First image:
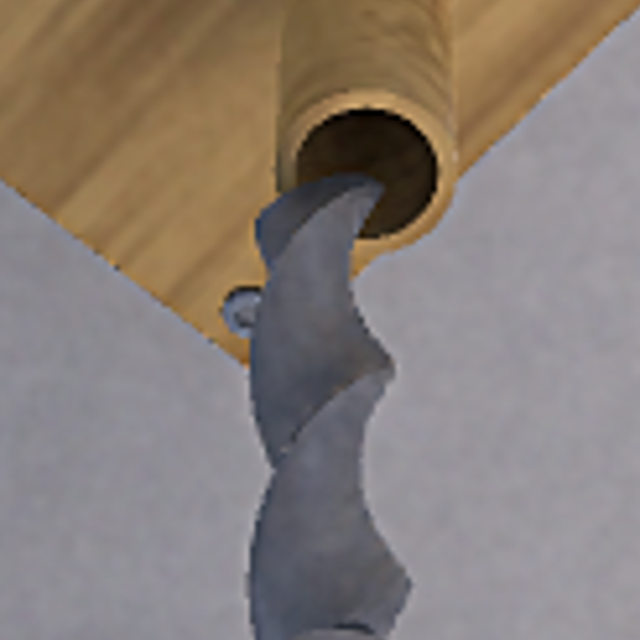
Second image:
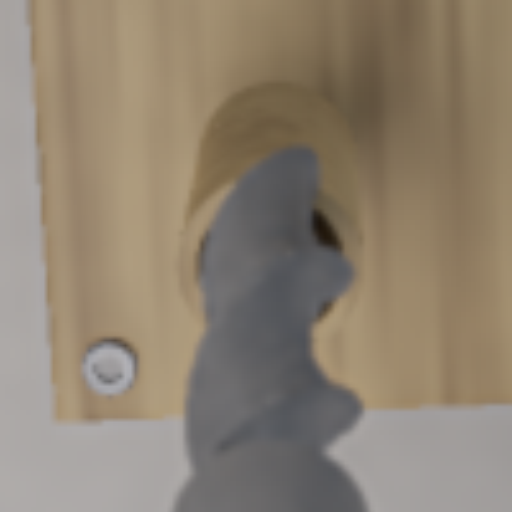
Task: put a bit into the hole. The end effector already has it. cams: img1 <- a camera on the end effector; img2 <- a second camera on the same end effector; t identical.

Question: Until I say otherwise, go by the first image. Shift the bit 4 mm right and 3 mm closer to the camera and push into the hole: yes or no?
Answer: No. Tilt the bit's rear end 2 degrees farther from the camera, pivoting on its leading end. Then make that move, and push it straight in.
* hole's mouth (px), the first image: (365, 174)
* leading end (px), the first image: (317, 209)
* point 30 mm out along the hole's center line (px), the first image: (364, 391)
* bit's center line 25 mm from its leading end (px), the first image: (323, 377)
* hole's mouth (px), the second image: (270, 266)
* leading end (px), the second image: (279, 208)
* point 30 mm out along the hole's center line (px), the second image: (264, 381)
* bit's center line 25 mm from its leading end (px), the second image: (277, 311)
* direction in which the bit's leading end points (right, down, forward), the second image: [-0.01, -0.25, 0.97]
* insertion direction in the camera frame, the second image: [0.00, -0.21, 0.98]
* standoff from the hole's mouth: 0 mm
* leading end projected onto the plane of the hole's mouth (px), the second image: (279, 207)
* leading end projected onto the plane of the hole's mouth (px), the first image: (317, 207)
